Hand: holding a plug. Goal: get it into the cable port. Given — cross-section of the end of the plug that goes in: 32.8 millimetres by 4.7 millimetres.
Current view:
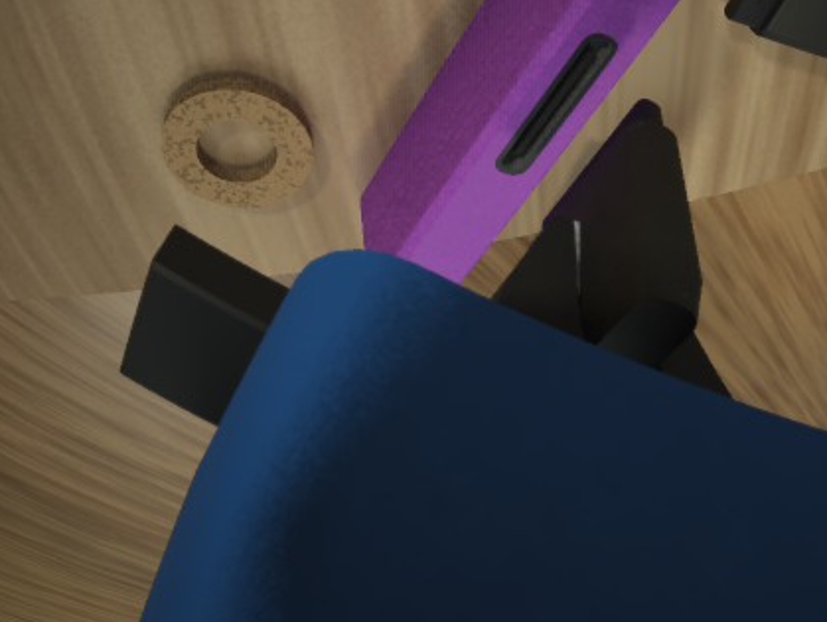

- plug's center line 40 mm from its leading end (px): [602, 339]
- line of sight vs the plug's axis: 34.7°
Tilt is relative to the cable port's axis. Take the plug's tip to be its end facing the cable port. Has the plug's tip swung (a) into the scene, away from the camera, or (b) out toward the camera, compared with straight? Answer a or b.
a
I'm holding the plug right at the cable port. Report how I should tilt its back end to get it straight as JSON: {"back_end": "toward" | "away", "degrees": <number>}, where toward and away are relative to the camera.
{"back_end": "away", "degrees": 14.4}
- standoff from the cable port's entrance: 14.6 mm
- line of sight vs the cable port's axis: 42.0°
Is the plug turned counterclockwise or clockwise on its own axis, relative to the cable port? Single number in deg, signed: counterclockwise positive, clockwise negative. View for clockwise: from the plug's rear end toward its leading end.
0.6
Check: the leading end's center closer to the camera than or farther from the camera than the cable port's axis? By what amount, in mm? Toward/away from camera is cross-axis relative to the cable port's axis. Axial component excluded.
farther, 4.0 mm
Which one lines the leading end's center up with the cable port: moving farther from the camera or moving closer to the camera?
closer
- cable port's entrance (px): [553, 108]
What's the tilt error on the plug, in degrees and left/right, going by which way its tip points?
12.2° right
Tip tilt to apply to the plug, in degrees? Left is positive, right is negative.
+12.2°
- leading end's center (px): [598, 169]
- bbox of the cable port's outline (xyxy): [503, 39, 608, 170]
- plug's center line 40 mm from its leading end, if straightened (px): [679, 359]
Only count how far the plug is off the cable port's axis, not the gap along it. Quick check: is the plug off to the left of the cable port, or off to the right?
It's off to the right.
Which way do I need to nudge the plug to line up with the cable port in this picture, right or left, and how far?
Left, 3.5 mm
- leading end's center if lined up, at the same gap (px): [574, 162]
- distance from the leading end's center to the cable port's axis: 5.3 mm
